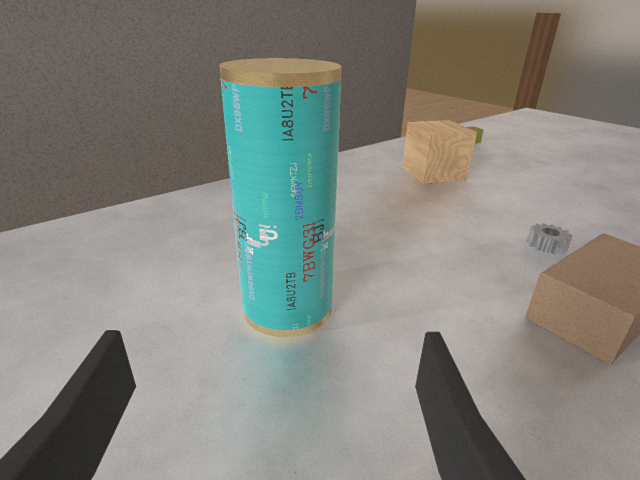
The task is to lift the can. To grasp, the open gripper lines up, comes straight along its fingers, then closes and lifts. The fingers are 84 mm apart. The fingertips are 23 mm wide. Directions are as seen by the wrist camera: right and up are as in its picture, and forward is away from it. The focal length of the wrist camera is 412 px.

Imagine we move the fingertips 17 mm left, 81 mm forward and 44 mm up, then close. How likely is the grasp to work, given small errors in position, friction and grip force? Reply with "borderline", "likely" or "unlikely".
unlikely

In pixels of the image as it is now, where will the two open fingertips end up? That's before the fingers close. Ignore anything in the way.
(172, 221) and (345, 223)

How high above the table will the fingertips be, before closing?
65 mm
